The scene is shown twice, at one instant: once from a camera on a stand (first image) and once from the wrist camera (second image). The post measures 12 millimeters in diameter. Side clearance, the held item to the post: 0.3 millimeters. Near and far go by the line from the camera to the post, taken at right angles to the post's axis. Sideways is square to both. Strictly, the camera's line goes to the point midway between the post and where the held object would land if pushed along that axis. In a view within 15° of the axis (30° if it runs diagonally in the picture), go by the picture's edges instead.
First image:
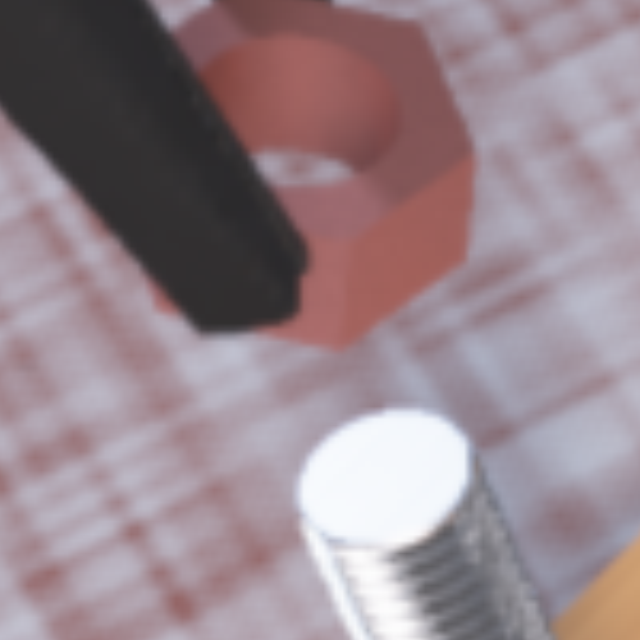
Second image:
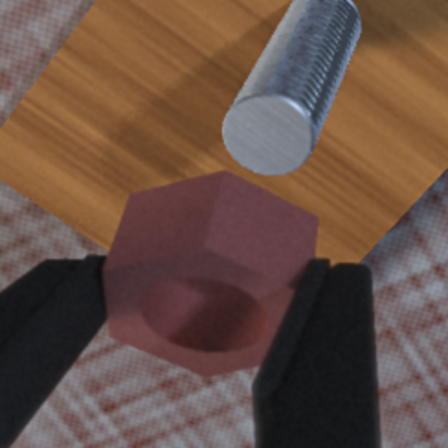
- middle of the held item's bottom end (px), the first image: (287, 225)
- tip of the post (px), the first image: (385, 476)
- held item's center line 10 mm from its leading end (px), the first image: (294, 112)
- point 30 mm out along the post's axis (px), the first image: (244, 159)
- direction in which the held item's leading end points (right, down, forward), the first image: [-0.24, 0.62, 0.74]
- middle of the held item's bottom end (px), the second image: (225, 237)
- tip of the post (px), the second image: (267, 136)
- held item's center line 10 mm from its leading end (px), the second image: (205, 314)
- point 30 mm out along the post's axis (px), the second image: (202, 266)
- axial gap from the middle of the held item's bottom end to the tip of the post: 23.3 mm
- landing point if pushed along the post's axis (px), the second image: (273, 140)
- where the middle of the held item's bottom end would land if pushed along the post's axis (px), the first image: (394, 468)

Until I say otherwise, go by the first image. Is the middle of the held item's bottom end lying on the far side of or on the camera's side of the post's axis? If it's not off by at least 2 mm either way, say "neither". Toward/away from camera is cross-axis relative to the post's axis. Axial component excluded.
neither

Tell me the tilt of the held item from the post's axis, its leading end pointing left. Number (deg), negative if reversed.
18

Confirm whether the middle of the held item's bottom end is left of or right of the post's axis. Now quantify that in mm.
right, 0.8 mm
